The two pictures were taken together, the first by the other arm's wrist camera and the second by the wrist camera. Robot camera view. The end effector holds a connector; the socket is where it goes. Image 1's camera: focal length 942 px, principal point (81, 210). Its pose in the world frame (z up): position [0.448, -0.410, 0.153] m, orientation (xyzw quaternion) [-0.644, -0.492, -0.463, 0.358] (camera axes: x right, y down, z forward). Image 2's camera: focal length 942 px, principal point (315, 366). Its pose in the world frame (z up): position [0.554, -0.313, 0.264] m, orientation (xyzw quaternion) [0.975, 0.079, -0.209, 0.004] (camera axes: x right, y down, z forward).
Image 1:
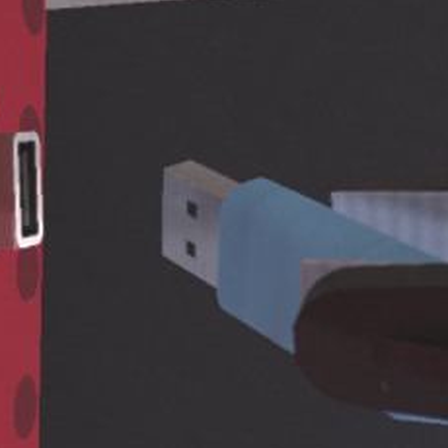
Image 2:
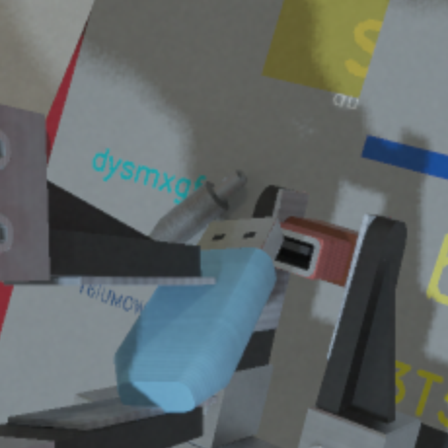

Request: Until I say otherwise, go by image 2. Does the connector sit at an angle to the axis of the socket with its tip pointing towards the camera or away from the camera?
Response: away
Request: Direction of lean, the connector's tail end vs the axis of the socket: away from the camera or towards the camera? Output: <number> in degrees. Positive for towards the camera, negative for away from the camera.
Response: 14
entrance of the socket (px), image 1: (28, 189)
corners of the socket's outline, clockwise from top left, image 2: (257, 227), (315, 244), (308, 271), (251, 252)
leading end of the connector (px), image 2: (247, 230)
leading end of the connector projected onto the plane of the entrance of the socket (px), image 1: (40, 206)
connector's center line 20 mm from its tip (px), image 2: (209, 298)
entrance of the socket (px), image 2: (282, 248)
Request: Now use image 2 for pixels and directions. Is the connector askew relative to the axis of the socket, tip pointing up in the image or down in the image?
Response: up
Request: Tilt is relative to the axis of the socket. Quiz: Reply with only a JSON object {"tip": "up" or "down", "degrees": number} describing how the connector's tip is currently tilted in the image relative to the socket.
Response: {"tip": "up", "degrees": 32}
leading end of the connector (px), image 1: (175, 207)
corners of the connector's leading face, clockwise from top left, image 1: (162, 167), (190, 158), (188, 245), (161, 255)
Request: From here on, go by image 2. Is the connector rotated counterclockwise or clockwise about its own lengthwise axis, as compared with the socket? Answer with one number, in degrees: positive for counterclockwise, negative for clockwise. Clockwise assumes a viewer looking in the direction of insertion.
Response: 17
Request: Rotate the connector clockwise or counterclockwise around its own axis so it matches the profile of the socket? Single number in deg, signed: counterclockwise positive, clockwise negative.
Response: -17
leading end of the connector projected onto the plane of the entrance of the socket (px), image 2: (299, 235)
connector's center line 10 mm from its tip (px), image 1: (230, 237)
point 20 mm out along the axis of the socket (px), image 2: (226, 245)
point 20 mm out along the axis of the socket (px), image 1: (175, 189)
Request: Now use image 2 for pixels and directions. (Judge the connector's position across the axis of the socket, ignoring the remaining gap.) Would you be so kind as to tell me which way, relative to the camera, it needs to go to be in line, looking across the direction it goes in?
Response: Away from the camera
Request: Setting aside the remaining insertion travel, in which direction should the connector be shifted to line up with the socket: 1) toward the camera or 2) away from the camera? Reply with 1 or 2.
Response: 2
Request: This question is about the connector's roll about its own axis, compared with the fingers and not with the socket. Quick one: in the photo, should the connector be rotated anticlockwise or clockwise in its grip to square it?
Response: It should be rotated clockwise in its grip.
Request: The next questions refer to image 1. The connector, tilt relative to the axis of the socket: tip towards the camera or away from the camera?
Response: away
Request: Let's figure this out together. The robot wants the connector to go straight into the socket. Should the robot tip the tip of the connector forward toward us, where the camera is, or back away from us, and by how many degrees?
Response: Forward toward us, 29 degrees.
